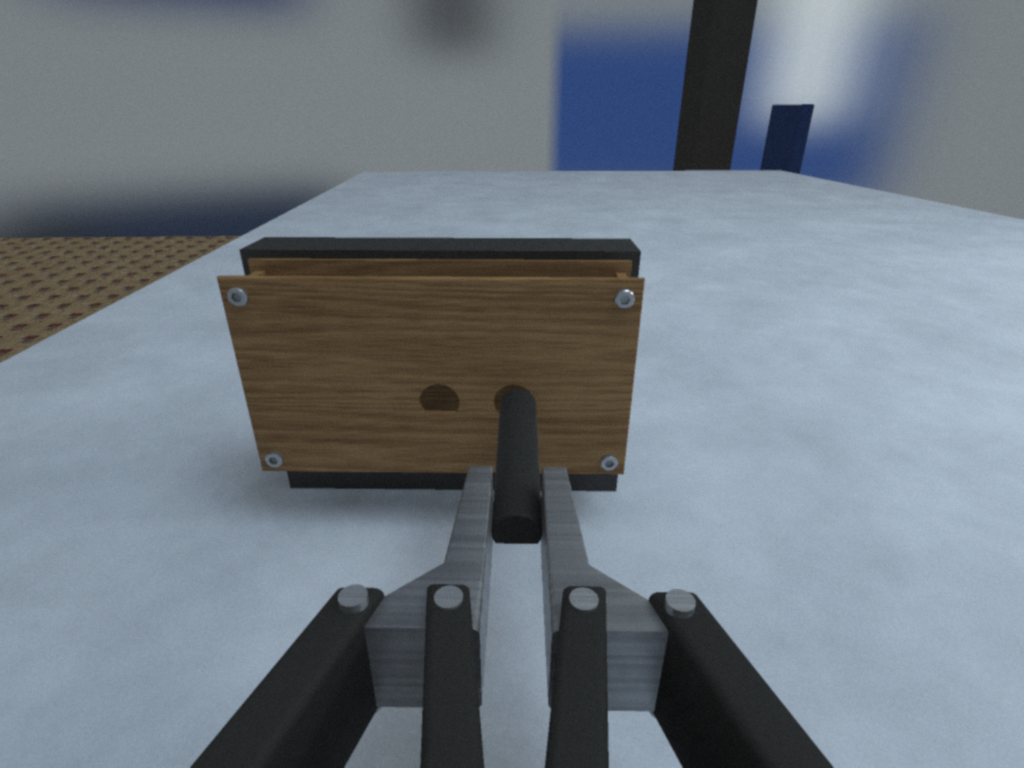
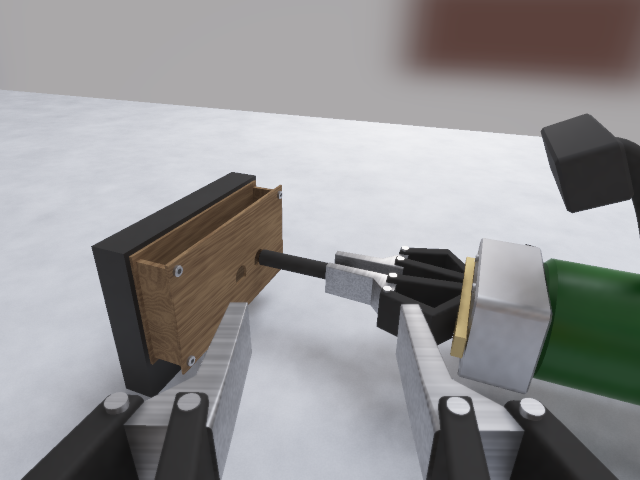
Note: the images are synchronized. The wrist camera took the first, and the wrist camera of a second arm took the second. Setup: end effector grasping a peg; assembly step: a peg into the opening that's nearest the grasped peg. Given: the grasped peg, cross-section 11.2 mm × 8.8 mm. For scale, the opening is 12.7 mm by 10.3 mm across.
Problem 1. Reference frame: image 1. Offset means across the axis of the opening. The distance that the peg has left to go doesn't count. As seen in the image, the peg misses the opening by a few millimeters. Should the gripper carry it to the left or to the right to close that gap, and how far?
To the left, 1.4 mm
